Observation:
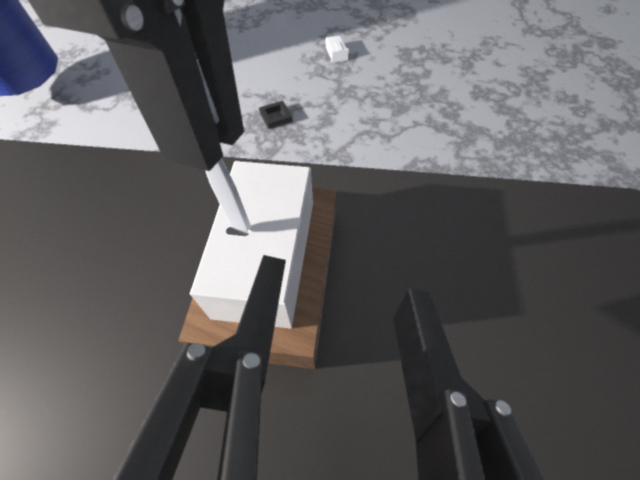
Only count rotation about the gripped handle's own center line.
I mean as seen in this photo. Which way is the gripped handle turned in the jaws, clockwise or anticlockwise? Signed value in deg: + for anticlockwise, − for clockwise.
3
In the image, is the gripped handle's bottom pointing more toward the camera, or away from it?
Away
